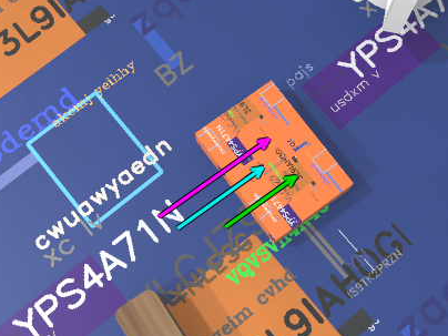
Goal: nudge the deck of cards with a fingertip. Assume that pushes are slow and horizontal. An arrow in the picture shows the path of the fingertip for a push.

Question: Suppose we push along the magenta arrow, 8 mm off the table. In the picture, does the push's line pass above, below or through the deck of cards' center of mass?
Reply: Above it

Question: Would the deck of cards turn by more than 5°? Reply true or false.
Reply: true
